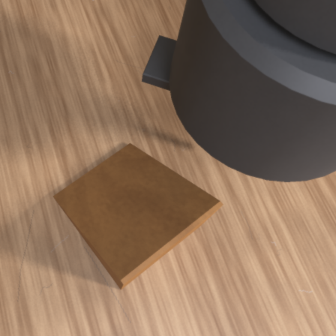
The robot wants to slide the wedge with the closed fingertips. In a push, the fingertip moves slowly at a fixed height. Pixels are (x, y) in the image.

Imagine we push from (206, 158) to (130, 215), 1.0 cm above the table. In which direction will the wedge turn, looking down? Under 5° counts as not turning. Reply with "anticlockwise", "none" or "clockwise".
anticlockwise
